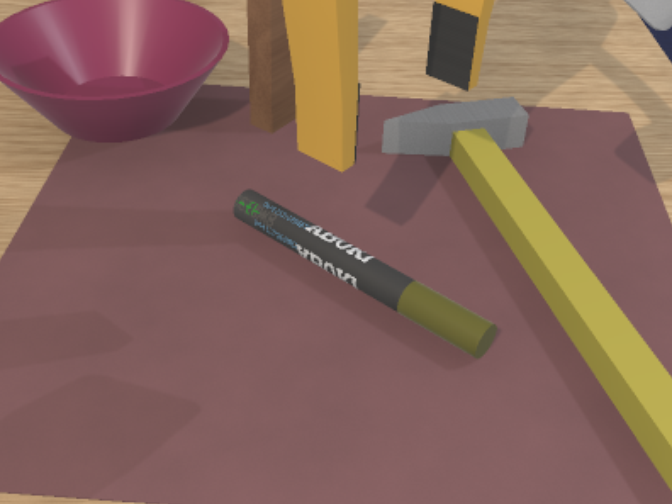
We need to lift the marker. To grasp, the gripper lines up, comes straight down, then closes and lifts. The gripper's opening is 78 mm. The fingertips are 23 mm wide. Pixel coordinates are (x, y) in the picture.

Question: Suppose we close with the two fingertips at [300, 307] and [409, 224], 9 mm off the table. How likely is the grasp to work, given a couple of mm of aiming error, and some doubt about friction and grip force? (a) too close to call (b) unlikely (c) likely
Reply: a
